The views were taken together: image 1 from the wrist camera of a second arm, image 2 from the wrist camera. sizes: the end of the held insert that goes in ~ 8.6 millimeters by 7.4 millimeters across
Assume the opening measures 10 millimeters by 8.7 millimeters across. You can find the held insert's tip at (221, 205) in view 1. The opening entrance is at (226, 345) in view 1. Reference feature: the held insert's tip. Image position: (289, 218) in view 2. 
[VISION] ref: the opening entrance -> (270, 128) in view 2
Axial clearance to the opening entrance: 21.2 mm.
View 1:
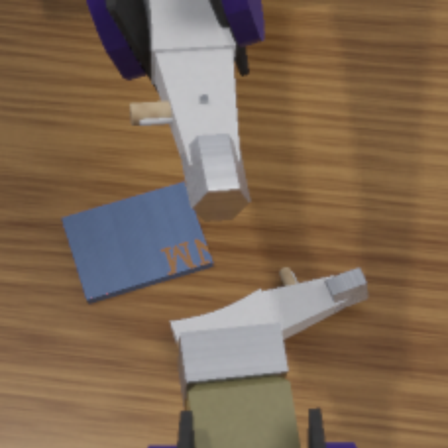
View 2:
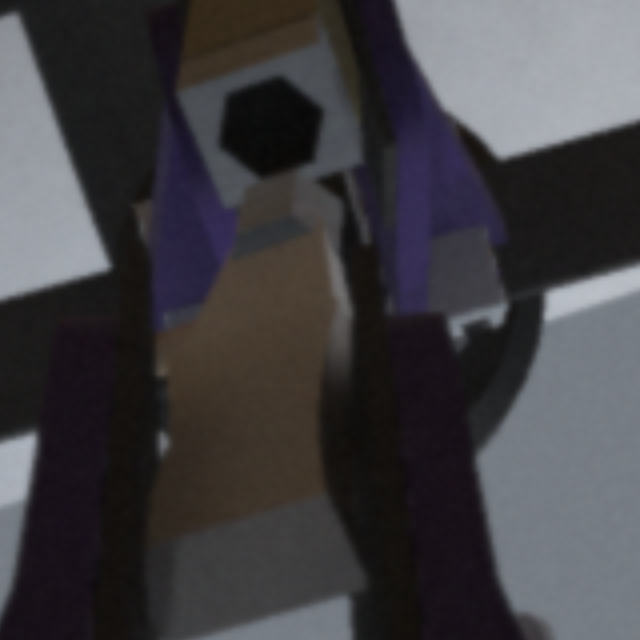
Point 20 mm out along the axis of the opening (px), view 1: (205, 209)
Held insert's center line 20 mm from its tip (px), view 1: (196, 85)
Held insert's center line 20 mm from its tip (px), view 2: (273, 343)
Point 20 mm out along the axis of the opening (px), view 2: (266, 234)
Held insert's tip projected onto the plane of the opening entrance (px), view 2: (291, 107)
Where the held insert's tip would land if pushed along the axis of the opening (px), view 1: (243, 347)
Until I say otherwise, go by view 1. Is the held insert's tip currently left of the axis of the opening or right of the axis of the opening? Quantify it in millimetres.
2.1 mm right
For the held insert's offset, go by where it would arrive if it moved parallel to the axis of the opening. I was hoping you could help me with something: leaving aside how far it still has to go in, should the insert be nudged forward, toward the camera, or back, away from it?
forward
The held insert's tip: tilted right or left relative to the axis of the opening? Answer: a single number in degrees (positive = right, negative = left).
2
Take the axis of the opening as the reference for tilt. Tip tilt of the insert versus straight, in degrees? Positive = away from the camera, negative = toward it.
-3°
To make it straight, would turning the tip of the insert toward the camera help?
No
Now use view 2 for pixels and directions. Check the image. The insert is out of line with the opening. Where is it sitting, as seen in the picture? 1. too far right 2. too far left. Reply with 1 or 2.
1
